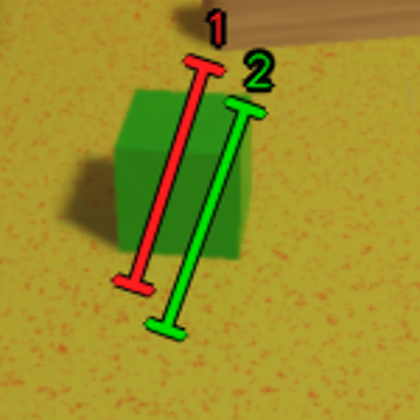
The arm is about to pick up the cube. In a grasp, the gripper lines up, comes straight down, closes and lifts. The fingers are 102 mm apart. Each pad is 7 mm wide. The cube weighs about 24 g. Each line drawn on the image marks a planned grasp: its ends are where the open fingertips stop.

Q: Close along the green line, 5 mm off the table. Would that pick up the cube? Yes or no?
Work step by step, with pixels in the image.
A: Open fingertips: [165, 329] and [245, 107]
Way in: clear.
The fingers overlap it by 25 mm from their tips.
Width at the pads: 30 mm
Once gripped, the pads press on it head-on.
Weight: about 24 g
Center of mass: [186, 172], 6 mm horizontally from the middle of where it's gripped
The pads can hold that.
Answer: Yes
